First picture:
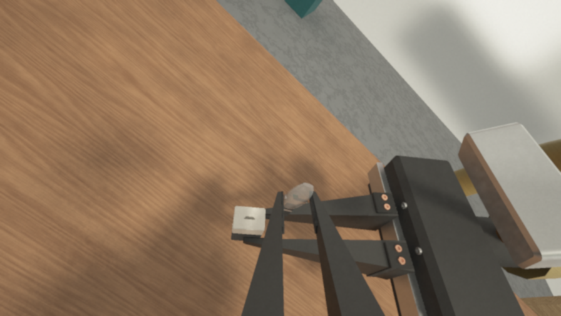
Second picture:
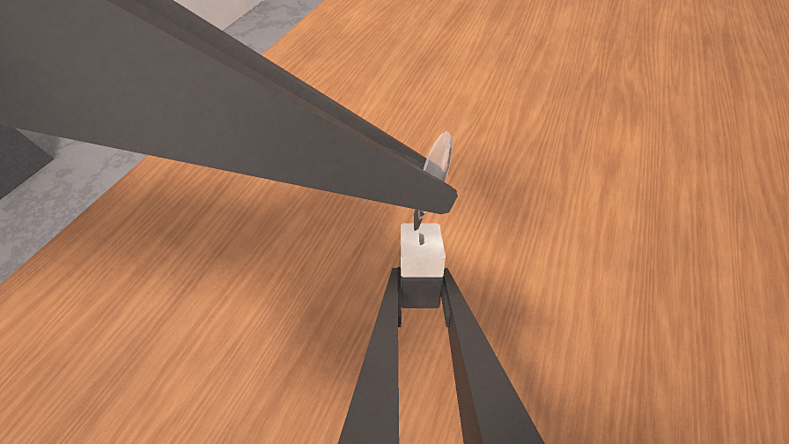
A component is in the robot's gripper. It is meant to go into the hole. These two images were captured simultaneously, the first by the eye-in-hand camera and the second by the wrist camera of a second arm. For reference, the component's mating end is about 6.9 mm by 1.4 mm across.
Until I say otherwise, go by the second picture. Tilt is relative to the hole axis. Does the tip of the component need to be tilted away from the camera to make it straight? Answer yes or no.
no

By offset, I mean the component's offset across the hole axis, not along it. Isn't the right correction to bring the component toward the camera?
No

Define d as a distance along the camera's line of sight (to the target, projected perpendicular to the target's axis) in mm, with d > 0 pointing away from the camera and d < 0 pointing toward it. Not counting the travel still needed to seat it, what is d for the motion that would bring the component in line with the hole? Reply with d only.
18.4

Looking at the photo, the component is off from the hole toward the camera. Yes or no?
Yes

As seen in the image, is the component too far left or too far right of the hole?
Too far left

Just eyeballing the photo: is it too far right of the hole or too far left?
It's too far left.

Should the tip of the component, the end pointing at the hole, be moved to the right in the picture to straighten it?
Yes

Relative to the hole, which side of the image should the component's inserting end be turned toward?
Right
